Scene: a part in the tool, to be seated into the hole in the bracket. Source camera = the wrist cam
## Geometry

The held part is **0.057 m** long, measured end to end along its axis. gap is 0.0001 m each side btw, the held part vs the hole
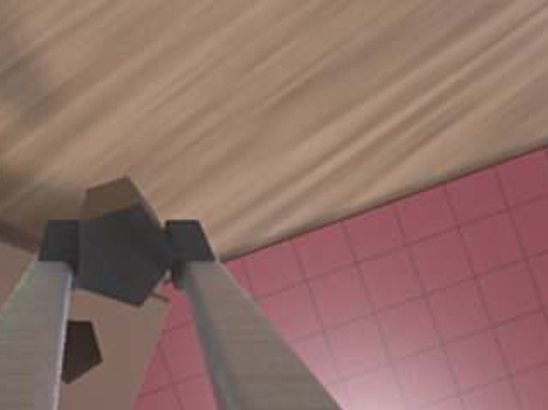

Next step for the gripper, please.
Roll the part 20° clockwise, as seen from its back end. Shift the part 13.5 mm to the left and 41.1 mm toward the bottom of the picture. Then push it straight in.
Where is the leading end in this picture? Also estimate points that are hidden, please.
(116, 211)
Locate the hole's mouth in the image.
(69, 349)
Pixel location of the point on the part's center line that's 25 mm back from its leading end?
(118, 226)
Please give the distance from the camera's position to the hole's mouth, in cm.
19.0 cm
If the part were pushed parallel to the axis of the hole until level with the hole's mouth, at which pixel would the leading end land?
(116, 207)
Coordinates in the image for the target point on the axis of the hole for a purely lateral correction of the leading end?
(67, 357)
